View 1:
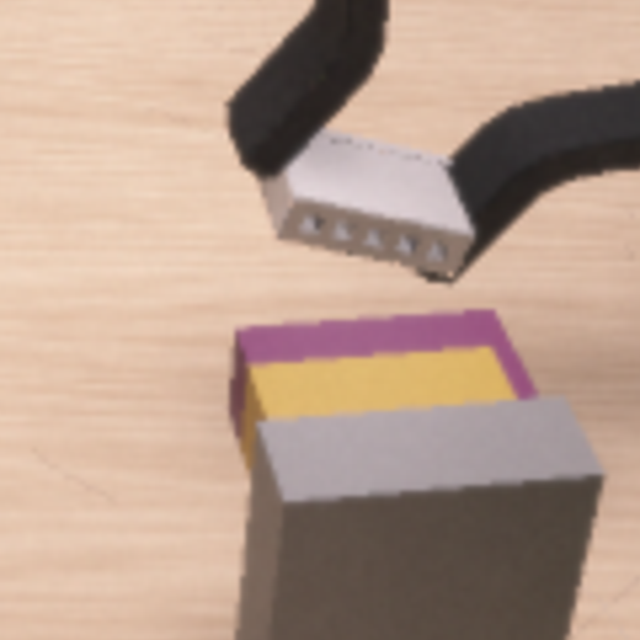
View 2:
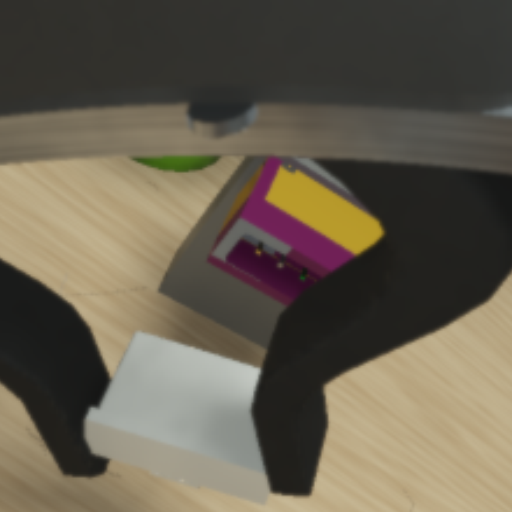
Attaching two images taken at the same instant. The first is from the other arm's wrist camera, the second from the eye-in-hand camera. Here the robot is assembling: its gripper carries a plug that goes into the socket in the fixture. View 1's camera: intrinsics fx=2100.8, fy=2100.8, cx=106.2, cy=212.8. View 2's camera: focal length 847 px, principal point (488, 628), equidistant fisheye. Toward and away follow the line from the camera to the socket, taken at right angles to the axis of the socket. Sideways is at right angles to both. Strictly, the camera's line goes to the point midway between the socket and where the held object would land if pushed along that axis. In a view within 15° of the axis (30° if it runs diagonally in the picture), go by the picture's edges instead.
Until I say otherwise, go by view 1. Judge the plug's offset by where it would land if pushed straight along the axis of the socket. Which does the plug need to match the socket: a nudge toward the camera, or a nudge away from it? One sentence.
It needs a nudge toward the camera.
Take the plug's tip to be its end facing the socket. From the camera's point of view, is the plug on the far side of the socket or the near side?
The far side
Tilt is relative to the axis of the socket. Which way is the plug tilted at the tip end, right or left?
Left
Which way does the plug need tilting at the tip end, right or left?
Right
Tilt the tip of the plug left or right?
Right
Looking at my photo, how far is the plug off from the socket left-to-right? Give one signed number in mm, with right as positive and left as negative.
+7.3 mm
